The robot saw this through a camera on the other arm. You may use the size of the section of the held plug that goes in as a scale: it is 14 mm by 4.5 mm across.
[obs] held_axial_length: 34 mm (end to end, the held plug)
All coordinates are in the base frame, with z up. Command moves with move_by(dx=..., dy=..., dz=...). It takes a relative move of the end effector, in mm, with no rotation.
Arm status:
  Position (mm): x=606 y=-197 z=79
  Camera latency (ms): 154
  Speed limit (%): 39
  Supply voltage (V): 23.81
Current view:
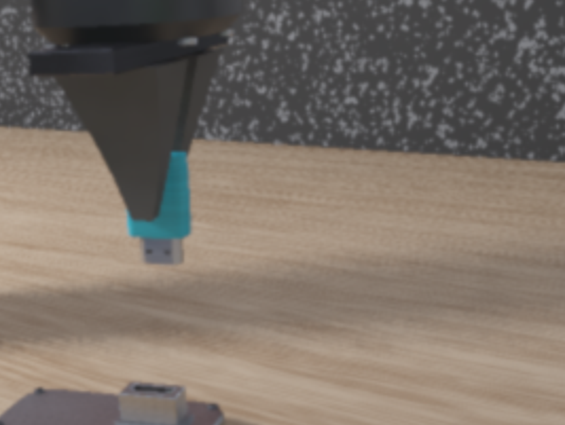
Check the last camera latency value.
154 ms
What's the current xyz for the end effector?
x=606 y=-197 z=79
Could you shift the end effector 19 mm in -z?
move_by(dx=0, dy=0, dz=-19)
